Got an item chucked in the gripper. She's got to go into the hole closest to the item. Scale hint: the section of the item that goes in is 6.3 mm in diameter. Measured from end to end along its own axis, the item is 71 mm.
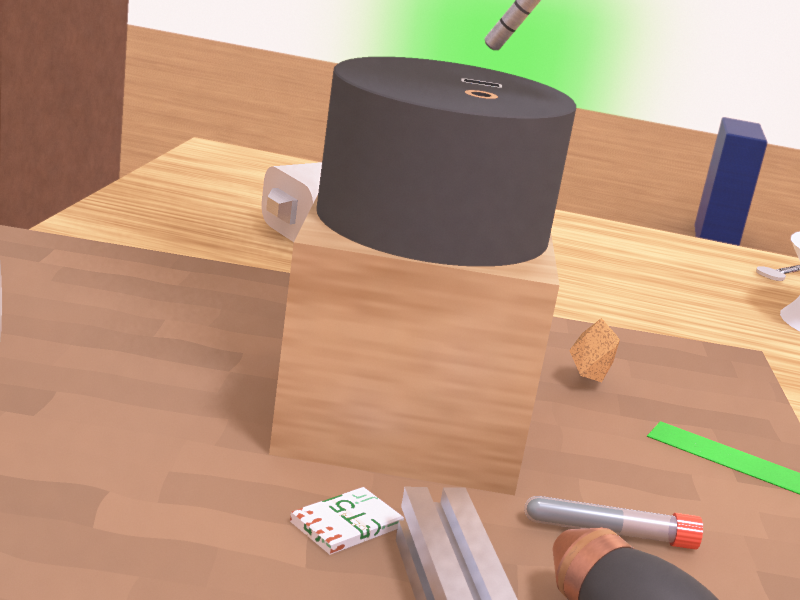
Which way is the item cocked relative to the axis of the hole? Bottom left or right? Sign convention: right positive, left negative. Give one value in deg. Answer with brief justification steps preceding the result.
Bottom at x=490, y=45
10 mm back along its center line: x=509, y=23
If it were straight, that would be at x=495, y=15
The difference has a component of 14.8 px right
At about 3.05 px/mm, that's 14.8 / 3.05 = 4.9 mm
Its tail end leans asin(4.9 / 10) = 29° that way, so its bottom points left
Answer: -29
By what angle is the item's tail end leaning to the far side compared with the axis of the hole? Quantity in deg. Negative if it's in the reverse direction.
-12
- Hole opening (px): x=481, y=94
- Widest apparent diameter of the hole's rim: 21 px
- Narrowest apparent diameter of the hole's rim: 4 px
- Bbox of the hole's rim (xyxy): [471, 91, 491, 97]
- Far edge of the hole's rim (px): x=481, y=92
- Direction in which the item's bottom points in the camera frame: [-0.58, 0.63, 0.52]
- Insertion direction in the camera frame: [-0.14, 0.92, 0.37]
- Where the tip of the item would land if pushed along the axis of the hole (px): x=481, y=93
